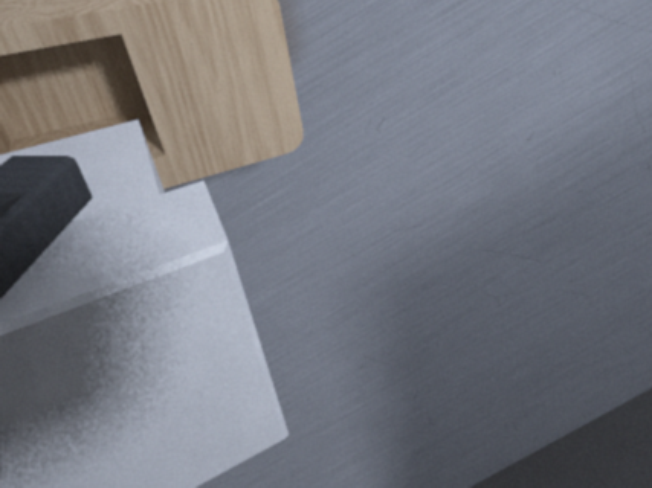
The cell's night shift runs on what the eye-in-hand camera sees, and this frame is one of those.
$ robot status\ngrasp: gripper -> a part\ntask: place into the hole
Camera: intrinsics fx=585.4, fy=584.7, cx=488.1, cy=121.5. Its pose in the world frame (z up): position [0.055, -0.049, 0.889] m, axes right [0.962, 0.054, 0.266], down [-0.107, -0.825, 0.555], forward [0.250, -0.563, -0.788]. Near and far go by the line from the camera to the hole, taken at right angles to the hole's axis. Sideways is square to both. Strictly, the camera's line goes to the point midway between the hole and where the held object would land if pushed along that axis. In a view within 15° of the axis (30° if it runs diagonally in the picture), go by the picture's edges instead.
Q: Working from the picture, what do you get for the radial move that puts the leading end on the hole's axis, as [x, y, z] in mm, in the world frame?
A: [-0.7, 6.7, 0.1]
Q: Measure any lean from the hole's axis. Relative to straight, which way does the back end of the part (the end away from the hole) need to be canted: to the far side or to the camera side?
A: Far side
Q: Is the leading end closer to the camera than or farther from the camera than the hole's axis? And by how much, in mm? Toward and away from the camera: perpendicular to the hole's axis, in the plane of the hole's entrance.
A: 6 mm farther
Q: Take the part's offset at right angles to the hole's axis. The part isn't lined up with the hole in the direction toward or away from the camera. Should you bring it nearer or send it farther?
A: Nearer
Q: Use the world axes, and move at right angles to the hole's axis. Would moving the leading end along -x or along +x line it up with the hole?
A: -x
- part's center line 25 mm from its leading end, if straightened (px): [73, 284]
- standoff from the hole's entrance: 31 mm
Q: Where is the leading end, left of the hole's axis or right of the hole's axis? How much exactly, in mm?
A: 3 mm right
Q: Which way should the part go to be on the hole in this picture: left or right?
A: left
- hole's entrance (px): [60, 117]
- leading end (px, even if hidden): [73, 208]
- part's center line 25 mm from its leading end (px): [78, 276]
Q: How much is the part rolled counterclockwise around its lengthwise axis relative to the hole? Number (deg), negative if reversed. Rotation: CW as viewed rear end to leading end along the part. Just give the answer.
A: 0
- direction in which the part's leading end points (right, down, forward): [-0.55, -0.44, 0.71]
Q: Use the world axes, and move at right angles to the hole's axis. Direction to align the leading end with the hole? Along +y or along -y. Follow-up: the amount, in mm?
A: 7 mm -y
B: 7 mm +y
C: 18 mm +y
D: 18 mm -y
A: B
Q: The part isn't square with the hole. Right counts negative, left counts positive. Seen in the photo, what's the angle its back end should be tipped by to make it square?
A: 2°
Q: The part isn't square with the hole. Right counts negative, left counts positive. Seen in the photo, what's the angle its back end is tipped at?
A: -2°
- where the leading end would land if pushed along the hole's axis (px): [72, 137]
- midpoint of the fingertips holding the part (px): [116, 306]
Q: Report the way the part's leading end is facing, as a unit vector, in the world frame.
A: [-0.31, -0.07, -0.95]
